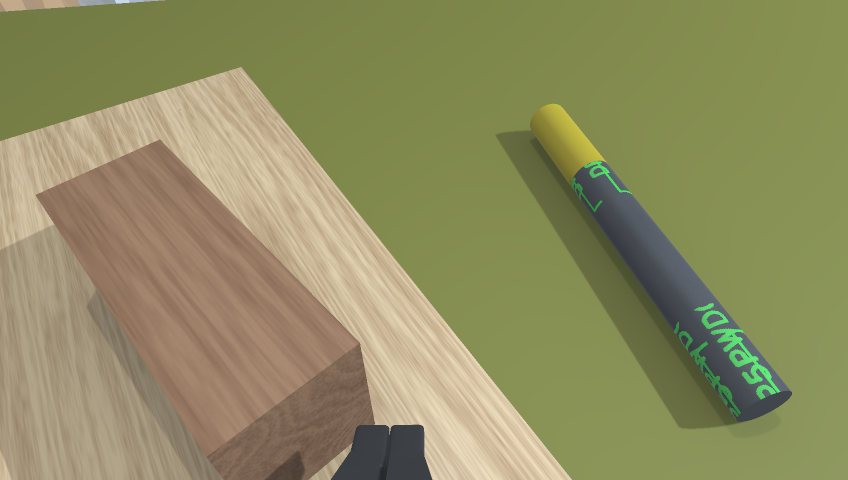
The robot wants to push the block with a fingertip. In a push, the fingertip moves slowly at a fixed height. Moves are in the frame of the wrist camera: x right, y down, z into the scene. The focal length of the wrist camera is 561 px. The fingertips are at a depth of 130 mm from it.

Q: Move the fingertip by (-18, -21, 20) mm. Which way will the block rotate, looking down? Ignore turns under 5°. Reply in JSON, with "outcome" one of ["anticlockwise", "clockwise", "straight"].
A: {"outcome": "anticlockwise"}

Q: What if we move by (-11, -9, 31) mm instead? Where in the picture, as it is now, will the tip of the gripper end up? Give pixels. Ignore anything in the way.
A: (360, 386)

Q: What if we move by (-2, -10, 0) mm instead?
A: (383, 414)
